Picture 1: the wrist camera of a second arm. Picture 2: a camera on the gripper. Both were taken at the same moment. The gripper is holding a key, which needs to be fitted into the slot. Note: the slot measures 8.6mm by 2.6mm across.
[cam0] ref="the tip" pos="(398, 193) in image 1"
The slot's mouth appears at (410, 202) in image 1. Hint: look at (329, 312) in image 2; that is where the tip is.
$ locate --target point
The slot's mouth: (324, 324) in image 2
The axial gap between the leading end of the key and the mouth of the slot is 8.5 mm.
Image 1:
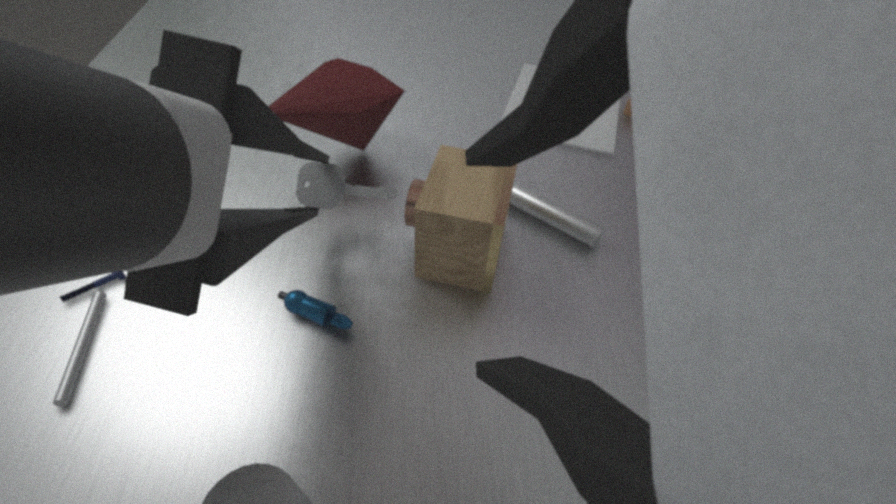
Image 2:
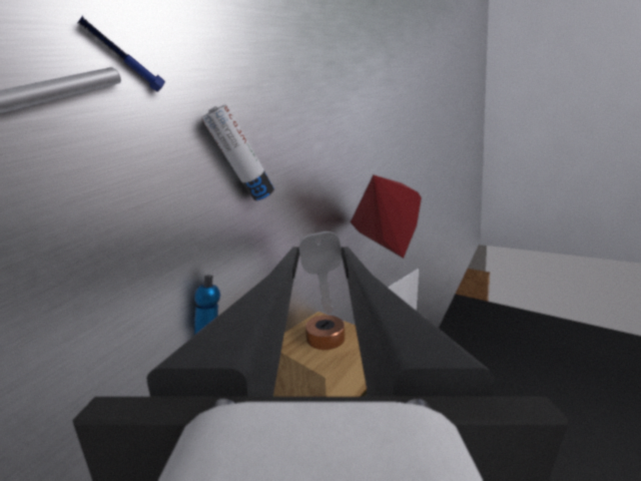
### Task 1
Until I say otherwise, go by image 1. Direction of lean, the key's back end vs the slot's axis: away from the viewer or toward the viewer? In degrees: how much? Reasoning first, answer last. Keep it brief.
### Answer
Tip at (398, 193)
50 mm back along its center line: (312, 184)
If it were straight, that would be at (315, 177)
The difference has a component of 3.5 px toward the viewer
At about 0.71 px/mm, that's 3.5 / 0.71 = 4.9 mm
Its back end leans asin(4.9 / 50) = 6° that way, so its tip points away from the viewer
=> 6° toward
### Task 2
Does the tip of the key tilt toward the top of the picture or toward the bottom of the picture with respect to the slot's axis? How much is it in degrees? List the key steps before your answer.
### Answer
Tip at (398, 193)
50 mm back along its center line: (312, 184)
If it were straight, that would be at (315, 177)
The difference has a component of 8.0 px toward the bottom of the picture
At about 1.73 px/mm, that's 8.0 / 1.73 = 4.6 mm
Its back end leans asin(4.6 / 50) = 5° that way, so its tip points toward the top of the picture
=> 5° up
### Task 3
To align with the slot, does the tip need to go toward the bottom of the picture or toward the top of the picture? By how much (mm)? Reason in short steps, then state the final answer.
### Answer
Tip at (398, 193), slot at (410, 202)
Gap along the axis ≈ 8.5 mm
Pushed straight in, it lands at (412, 195)
Its miss has a component of 6.4 px toward the top of the picture
Scale that way ≈ 1.76 px/mm
Offset = 6.4 / 1.76 = 3.6 mm
=> 3.6 mm down
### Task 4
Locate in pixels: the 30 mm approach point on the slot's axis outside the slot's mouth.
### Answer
(360, 192)
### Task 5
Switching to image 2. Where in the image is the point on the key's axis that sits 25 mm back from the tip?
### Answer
(324, 280)
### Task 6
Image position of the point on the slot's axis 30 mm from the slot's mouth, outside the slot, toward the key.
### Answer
(322, 284)
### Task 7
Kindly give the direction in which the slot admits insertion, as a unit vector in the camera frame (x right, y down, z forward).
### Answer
[0.05, 0.97, 0.24]
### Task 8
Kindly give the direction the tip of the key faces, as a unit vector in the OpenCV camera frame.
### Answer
[0.14, 0.93, 0.34]
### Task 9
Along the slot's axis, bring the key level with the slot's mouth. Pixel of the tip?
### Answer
(330, 323)
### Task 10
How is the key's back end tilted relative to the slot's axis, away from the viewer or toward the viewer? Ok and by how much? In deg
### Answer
6° toward
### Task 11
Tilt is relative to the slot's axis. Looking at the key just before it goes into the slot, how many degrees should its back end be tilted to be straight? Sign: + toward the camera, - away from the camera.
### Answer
-6°
